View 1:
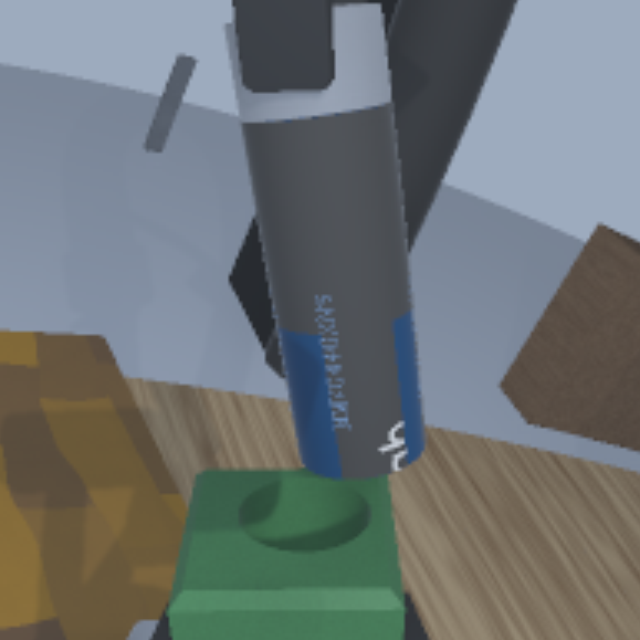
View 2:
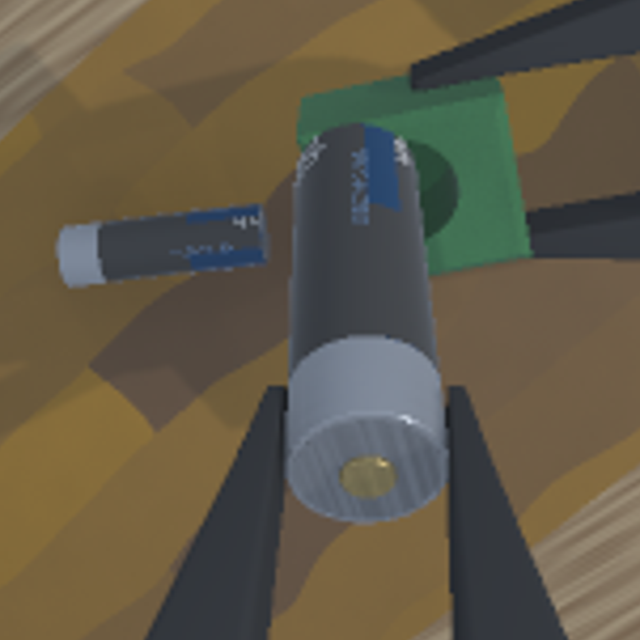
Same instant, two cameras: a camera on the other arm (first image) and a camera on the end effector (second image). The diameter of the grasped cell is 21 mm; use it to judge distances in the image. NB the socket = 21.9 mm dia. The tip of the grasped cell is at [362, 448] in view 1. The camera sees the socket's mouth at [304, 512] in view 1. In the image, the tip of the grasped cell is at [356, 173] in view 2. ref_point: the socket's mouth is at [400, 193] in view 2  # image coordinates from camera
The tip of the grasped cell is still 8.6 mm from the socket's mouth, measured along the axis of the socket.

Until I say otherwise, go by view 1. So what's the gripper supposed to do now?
Tilt the grasped cell's rear end 8.2 deg right, pivoting on its tip. Shift the grasped cell 9.4 mm left and 6.4 mm to the near side. Then push it straight in.
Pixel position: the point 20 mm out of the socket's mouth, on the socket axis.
[303, 403]
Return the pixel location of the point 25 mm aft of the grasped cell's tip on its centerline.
[343, 306]
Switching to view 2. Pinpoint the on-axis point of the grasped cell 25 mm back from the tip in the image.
[359, 258]
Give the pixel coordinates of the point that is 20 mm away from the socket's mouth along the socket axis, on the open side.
[404, 243]
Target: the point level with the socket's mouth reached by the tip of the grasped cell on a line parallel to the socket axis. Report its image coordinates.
[356, 154]
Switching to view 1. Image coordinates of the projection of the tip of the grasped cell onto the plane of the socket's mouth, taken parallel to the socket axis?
[361, 491]
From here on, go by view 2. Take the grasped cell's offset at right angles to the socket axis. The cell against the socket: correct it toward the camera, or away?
away
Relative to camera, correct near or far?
Far
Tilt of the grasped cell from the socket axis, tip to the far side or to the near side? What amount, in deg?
Near side, 8.2 deg
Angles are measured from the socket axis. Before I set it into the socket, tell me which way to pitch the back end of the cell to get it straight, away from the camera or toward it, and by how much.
Toward the camera by 8.2°
